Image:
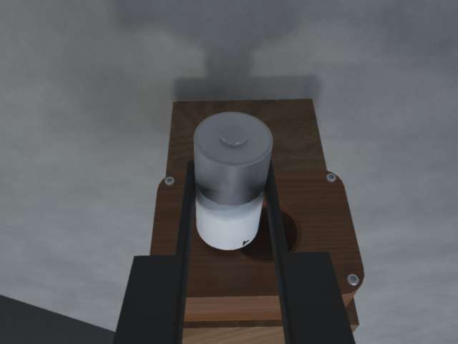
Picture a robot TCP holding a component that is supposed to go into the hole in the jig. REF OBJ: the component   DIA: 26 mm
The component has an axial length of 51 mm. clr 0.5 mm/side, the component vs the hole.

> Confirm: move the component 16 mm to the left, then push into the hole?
No. That move goes the wrong way. Tilt the component's back end 3° to the left and 5° nearer to the camera, pivoting on its tip. Move the component 16 mm to the right. Then slide it straight in.
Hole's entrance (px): [265, 229]
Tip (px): [227, 223]
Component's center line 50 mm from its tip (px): [233, 136]
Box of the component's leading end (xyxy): [196, 199, 258, 250]
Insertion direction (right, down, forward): [0.01, 0.60, 0.80]
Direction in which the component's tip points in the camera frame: [-0.04, 0.66, 0.75]
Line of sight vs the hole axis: 29°
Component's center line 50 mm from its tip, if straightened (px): [224, 145]
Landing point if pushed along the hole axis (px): [227, 226]
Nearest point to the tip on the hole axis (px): [266, 225]
